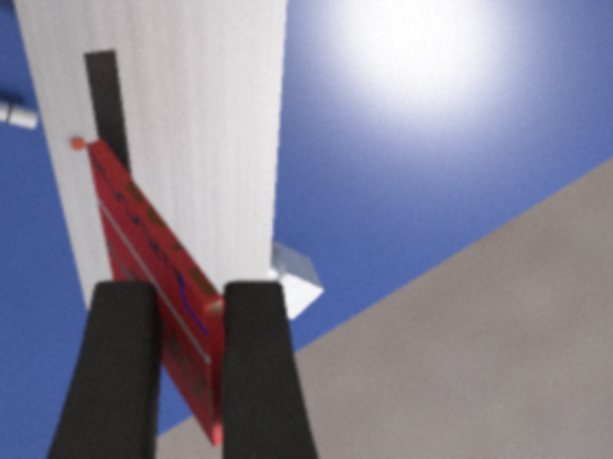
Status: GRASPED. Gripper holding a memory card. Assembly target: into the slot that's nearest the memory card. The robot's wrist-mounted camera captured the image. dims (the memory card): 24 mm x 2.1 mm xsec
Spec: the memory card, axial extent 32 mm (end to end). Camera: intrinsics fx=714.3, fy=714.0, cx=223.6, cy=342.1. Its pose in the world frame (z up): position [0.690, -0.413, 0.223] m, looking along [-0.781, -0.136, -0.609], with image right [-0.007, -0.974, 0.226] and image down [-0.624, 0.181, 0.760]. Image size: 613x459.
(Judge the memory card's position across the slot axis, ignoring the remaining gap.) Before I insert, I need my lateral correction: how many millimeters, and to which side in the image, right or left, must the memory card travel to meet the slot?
2.9 mm, right

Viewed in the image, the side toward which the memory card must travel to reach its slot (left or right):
Right

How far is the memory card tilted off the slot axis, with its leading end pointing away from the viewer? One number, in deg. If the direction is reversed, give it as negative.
3

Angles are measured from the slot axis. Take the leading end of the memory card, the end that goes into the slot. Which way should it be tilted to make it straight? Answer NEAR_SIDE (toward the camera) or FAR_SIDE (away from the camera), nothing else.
NEAR_SIDE

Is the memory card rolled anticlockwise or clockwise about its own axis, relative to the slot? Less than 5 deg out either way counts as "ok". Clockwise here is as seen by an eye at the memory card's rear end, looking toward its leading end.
ok

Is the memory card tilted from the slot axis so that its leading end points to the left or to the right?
left

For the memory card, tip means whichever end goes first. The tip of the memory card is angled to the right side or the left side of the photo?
It is angled to the left side.

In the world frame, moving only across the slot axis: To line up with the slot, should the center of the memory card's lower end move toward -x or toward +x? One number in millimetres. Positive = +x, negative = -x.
3.9

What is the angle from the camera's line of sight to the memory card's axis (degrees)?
40

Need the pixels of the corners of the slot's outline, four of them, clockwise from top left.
(83, 53), (115, 48), (136, 207), (110, 211)

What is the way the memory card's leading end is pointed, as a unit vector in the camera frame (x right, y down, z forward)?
[-0.47, -0.65, 0.60]

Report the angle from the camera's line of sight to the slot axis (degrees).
35

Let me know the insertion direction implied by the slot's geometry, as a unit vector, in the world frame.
[0.00, 0.00, -1.00]

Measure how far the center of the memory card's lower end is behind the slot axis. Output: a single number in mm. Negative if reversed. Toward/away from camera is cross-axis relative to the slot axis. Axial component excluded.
3.8

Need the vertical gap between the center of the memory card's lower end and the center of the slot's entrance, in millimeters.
12.3

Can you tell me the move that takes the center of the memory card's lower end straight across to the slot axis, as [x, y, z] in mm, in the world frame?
[3.9, -2.7, 0.0]

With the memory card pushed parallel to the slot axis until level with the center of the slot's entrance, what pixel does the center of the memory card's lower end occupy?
(97, 163)

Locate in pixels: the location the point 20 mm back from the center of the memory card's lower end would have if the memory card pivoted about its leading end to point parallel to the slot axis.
(129, 331)

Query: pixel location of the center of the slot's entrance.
(112, 138)
